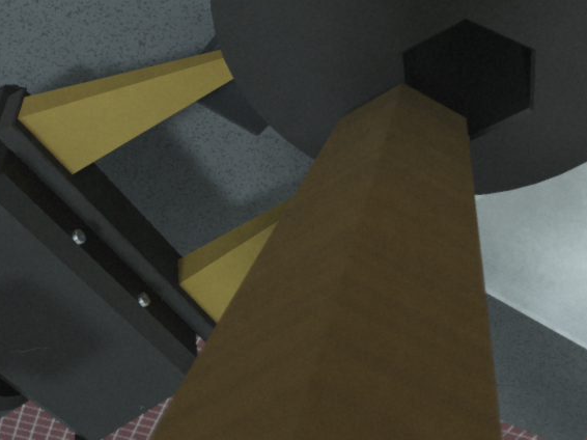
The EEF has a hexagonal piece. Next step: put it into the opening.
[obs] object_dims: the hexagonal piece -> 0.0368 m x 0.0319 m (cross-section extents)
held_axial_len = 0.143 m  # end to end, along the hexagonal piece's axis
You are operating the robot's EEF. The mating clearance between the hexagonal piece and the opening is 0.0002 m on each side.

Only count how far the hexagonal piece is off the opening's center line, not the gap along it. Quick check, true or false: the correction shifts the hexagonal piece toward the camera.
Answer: True

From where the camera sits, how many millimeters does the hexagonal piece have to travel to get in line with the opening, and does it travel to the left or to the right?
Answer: 16 mm, to the right

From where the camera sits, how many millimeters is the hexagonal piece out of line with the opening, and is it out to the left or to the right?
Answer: 16 mm, to the left

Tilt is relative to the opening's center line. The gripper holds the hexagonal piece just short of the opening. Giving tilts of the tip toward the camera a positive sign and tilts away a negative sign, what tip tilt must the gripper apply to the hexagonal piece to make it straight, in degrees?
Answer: +26°

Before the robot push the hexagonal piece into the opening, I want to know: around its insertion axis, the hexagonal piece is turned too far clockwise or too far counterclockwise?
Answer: Too far clockwise

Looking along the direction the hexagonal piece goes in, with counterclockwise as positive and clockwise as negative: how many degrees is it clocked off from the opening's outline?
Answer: -2°
